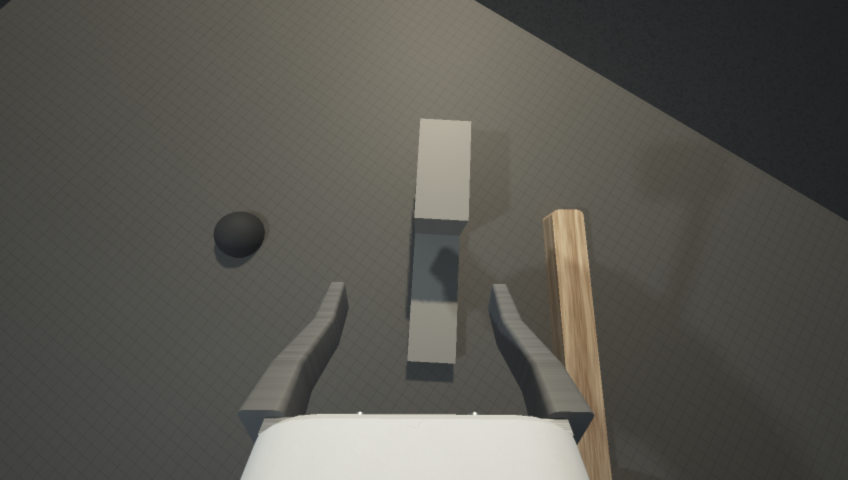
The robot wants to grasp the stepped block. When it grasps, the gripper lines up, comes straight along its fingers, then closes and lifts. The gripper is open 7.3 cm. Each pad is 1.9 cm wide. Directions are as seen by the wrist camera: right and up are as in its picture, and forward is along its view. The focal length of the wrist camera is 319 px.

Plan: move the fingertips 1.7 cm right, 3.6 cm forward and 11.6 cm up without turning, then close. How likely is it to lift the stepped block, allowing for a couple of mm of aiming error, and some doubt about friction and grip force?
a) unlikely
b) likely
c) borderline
a

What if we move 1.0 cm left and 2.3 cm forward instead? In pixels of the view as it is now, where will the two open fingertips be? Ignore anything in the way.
(339, 289) and (464, 290)

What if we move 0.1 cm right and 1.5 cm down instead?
(349, 325) and (492, 327)

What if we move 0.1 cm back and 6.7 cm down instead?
(346, 428) and (490, 429)

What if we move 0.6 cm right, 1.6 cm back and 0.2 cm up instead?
(352, 297) and (511, 299)

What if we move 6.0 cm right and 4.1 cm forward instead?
(456, 284) and (570, 286)

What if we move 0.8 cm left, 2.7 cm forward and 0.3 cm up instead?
(343, 282) and (466, 284)

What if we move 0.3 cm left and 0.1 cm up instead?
(340, 294) and (483, 296)

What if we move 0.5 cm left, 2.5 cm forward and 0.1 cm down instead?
(348, 289) and (472, 290)
